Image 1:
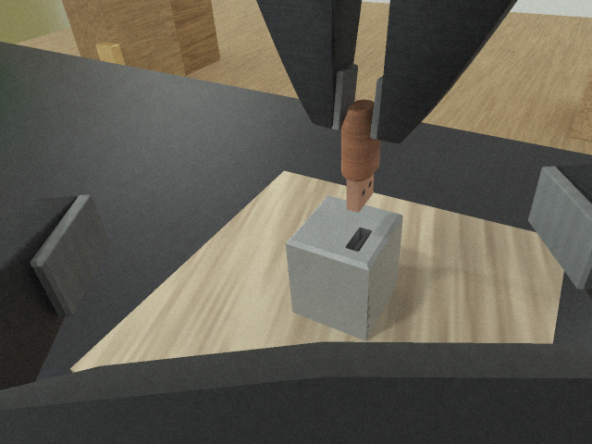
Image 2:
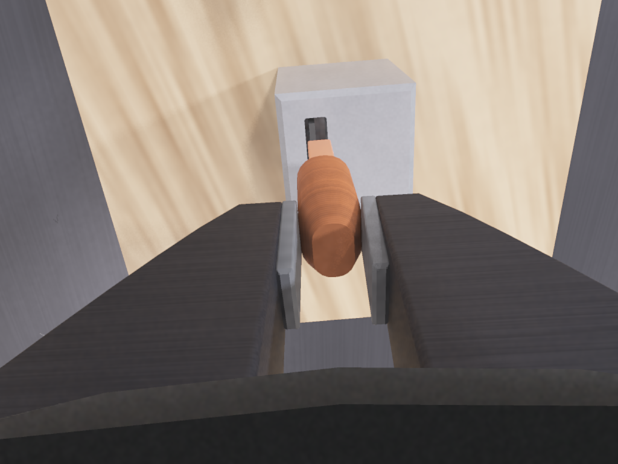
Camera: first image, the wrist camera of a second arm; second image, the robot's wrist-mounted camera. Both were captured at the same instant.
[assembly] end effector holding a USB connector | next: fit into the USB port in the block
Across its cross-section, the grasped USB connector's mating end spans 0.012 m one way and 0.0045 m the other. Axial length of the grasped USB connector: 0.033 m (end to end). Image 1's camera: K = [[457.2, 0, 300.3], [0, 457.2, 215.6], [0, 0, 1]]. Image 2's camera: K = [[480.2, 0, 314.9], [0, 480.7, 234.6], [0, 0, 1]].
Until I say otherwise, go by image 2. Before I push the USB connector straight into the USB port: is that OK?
Yes. It's lined up and straight, so guide it straight in.
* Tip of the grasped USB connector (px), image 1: (359, 201)
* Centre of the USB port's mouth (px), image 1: (359, 239)
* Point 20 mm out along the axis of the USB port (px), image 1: (360, 191)
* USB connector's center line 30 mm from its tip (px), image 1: (361, 116)
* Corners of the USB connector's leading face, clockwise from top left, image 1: (360, 190), (373, 193), (358, 213), (345, 209)
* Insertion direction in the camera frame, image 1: [0.06, 0.80, 0.60]
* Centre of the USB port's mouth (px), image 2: (317, 144)
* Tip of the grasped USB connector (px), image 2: (320, 168)
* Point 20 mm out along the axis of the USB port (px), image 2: (322, 176)
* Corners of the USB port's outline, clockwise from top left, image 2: (304, 118), (326, 116), (329, 169), (308, 171)
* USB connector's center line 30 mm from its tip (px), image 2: (332, 240)
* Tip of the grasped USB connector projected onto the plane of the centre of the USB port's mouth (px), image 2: (317, 144)
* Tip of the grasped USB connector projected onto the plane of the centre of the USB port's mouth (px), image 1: (359, 239)
